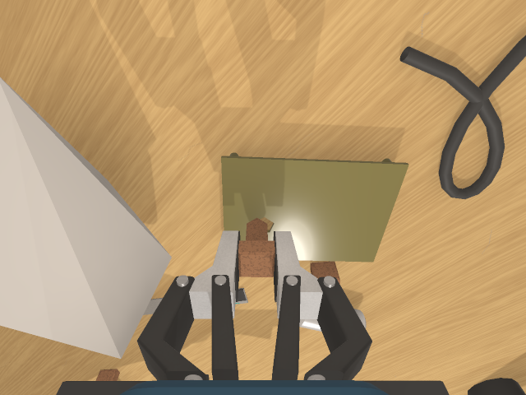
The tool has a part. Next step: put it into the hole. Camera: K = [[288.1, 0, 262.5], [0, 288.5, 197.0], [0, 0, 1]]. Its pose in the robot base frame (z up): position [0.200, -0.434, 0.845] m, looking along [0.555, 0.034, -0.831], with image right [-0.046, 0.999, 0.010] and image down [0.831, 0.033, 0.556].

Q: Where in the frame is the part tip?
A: (256,226)
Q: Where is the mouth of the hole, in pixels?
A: (263,225)
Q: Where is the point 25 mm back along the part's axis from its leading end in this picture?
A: (256,259)
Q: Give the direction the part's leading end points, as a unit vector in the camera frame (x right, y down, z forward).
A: [-0.01, -0.56, 0.83]
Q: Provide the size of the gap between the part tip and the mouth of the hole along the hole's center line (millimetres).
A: 4.2 mm
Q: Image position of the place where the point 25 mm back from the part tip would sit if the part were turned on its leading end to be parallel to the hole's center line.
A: (256,259)
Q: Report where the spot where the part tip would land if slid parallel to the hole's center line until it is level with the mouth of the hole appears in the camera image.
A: (257,221)
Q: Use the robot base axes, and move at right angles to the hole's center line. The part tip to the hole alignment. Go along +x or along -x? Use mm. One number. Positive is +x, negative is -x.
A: 2.8
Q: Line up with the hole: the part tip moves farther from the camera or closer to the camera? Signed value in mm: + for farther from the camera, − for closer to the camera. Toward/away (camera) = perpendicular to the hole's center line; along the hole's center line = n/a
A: 3.0
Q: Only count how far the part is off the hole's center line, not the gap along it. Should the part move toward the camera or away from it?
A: away
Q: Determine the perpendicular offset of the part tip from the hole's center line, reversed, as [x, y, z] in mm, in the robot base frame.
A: [2.8, 4.1, 0.0]
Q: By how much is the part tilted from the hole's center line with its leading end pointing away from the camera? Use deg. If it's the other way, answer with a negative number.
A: 0.0
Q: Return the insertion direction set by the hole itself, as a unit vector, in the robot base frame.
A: [0.00, 0.00, -1.00]
